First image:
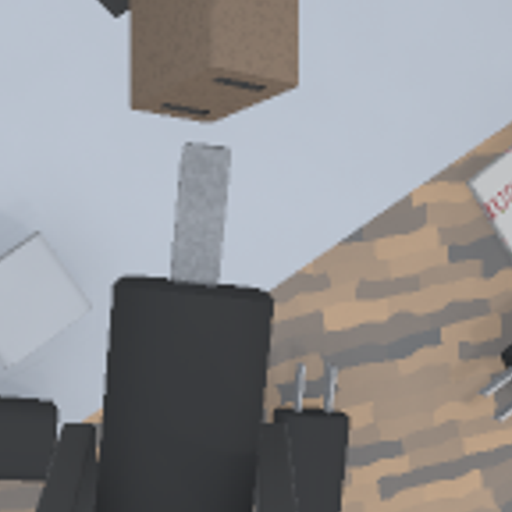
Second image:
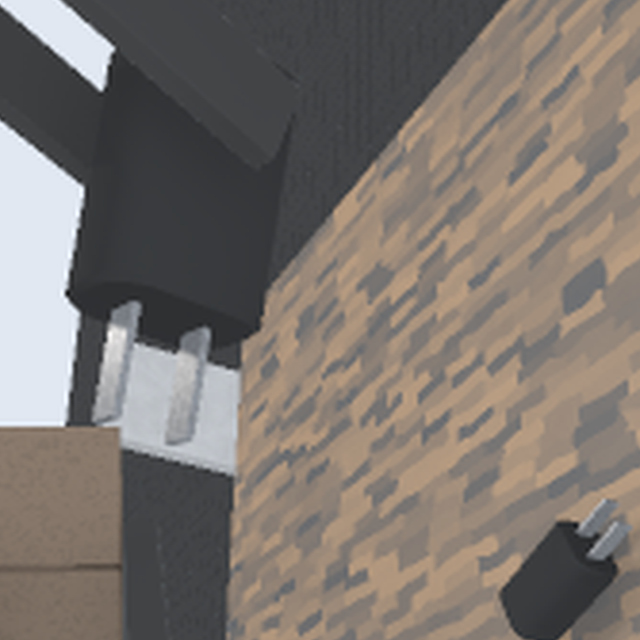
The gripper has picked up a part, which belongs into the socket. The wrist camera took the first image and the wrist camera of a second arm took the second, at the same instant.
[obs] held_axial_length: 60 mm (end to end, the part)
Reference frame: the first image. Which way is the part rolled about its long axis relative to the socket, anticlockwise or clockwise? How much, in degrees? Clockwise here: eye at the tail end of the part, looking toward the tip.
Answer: 29° anticlockwise

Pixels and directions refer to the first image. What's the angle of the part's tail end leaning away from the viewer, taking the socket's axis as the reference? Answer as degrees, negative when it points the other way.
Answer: 8

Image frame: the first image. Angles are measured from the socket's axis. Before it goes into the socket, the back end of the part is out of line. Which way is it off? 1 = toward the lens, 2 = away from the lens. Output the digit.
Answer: 2

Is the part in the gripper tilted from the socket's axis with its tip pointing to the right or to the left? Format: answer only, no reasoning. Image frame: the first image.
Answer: Right

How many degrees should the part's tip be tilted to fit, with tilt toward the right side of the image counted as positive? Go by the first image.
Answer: -6°

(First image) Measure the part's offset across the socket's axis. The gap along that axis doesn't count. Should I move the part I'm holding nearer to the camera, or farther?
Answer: I should move it nearer.

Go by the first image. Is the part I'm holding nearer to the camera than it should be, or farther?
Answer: It's farther than it should be.
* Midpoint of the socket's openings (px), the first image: (211, 97)
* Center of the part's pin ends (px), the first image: (205, 149)
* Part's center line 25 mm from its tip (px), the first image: (188, 329)
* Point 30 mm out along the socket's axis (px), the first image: (212, 339)
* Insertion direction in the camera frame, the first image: [0.00, -1.00, -0.01]
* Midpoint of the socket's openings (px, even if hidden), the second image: (49, 437)
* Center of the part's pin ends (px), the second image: (142, 432)
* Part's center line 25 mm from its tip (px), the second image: (169, 277)
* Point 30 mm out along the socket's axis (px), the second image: (49, 241)
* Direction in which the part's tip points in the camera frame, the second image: [-0.17, 0.97, -0.17]
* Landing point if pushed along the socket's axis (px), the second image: (142, 449)
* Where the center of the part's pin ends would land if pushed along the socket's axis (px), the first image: (205, 130)
